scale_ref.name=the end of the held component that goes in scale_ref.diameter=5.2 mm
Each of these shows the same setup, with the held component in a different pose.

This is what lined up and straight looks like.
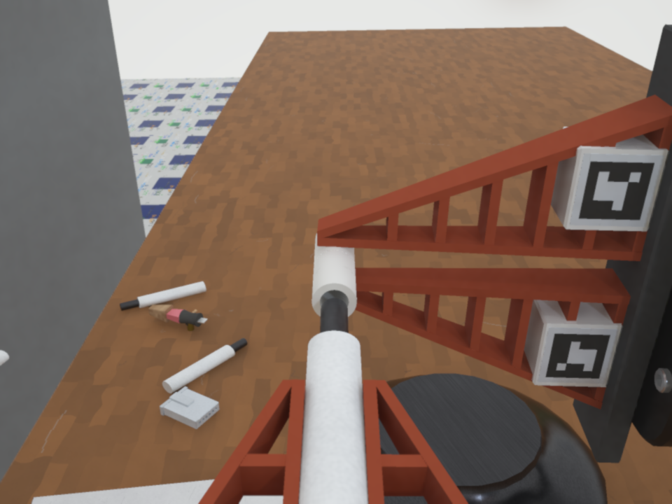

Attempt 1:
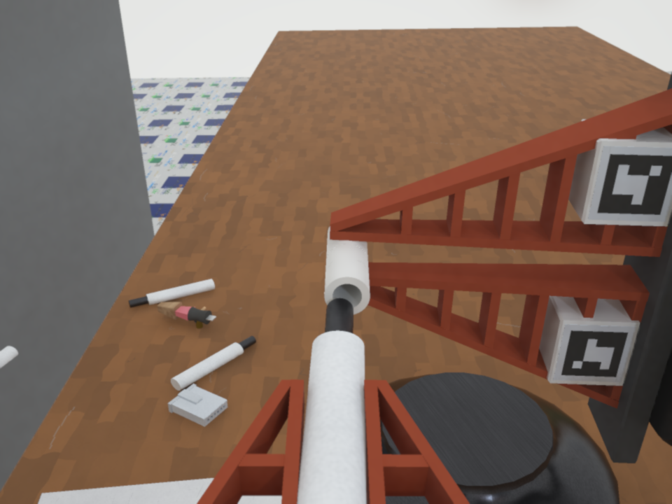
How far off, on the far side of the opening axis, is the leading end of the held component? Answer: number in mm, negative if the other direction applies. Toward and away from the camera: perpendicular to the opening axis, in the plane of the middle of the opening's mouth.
2.2
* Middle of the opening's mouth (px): [347, 296]

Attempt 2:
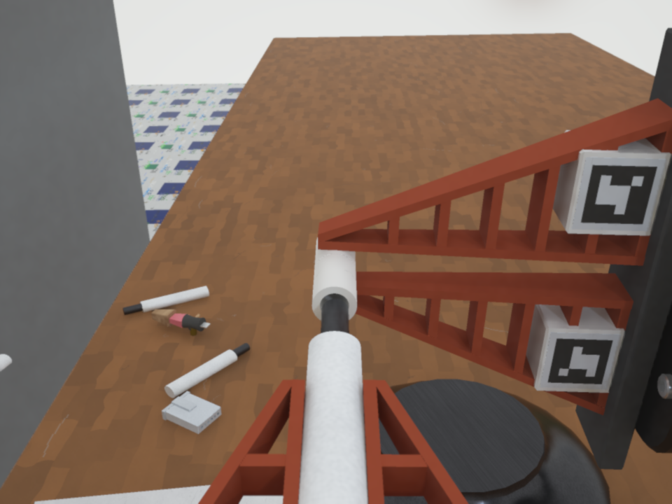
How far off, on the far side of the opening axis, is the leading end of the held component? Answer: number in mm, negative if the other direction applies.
0.0
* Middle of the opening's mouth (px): [334, 305]

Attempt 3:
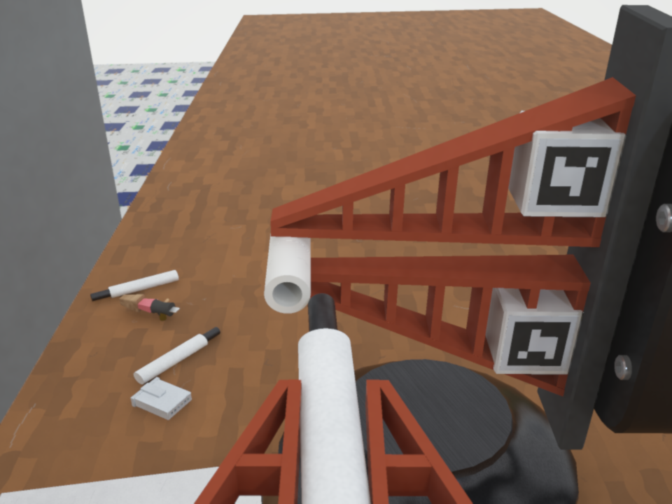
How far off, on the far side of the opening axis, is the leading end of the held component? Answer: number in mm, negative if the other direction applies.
1.9
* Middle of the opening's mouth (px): [287, 294]

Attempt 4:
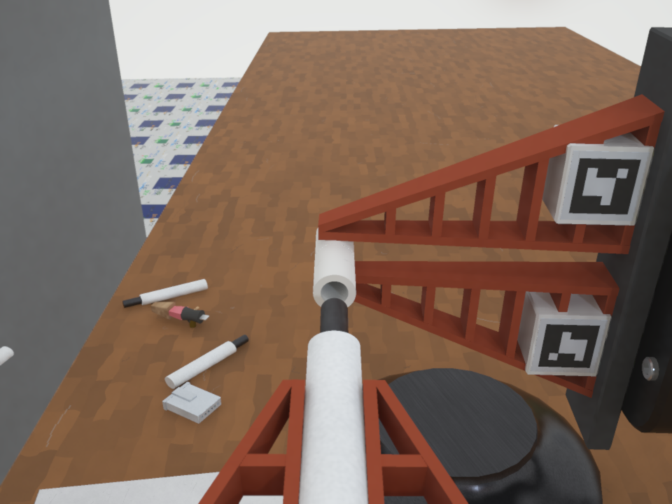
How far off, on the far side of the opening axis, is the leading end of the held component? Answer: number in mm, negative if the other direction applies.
-1.6
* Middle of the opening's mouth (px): [334, 293]

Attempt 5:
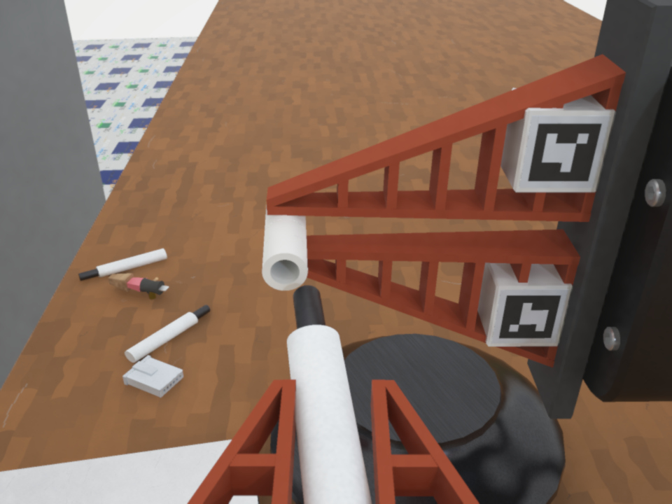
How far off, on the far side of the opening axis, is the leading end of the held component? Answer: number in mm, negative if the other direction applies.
2.3
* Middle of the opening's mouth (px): [284, 272]

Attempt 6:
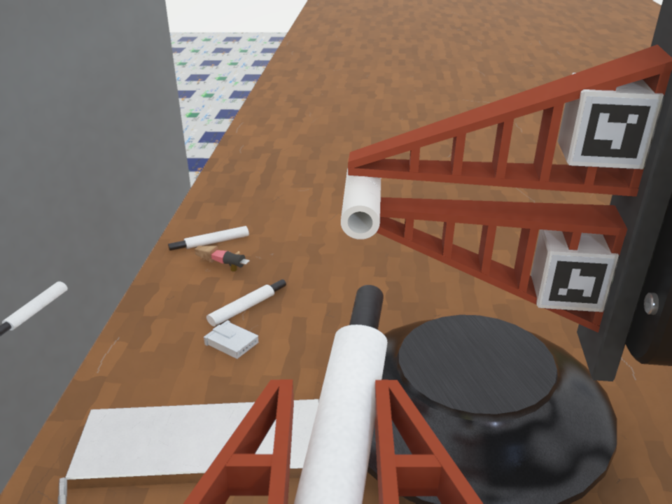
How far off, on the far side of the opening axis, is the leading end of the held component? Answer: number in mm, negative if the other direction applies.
-0.7
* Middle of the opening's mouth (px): [360, 222]
